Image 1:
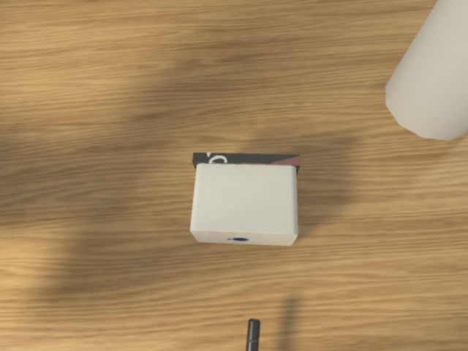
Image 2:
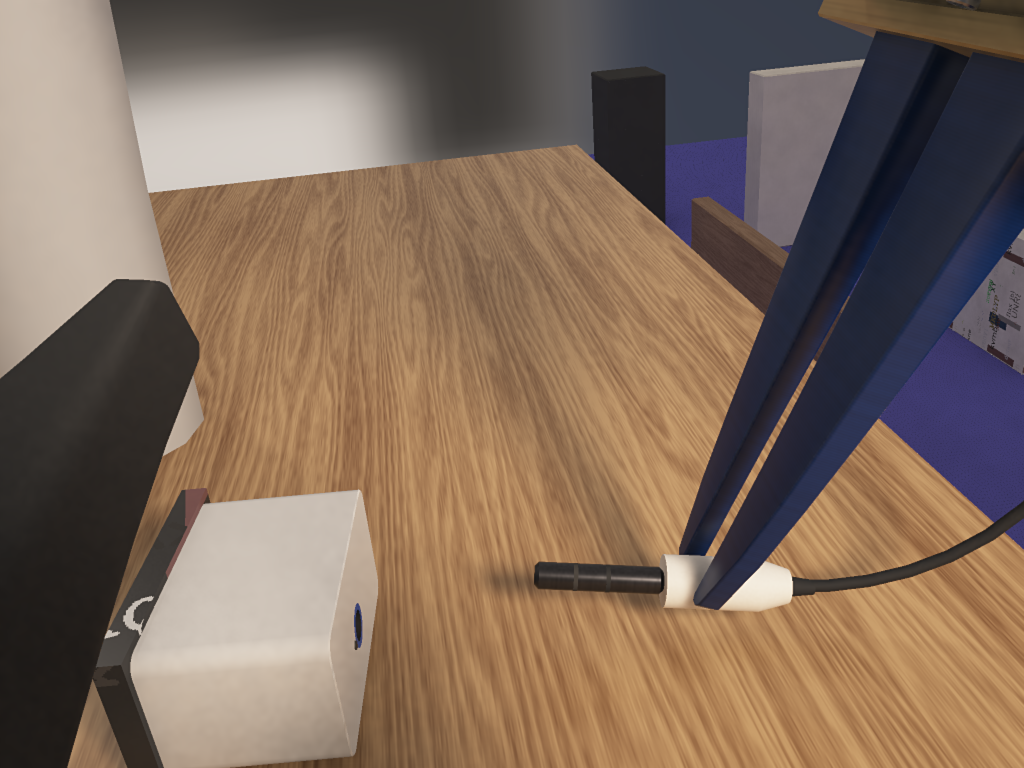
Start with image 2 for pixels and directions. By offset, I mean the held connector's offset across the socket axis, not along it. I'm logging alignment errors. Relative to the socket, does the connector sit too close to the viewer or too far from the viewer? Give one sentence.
It sits too far from the viewer.

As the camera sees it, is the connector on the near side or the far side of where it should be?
the far side

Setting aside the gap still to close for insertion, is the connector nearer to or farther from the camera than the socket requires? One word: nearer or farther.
farther

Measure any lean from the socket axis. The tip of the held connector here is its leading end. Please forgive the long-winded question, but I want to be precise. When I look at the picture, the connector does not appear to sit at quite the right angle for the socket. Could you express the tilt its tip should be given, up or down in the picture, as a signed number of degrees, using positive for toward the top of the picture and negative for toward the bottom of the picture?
-7.5°

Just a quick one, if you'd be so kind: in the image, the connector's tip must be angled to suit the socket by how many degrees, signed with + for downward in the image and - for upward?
+7.5°

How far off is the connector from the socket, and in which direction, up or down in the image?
7.6 mm up

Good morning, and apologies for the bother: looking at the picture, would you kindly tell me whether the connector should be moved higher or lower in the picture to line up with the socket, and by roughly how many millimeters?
Lower, by 7.6 mm
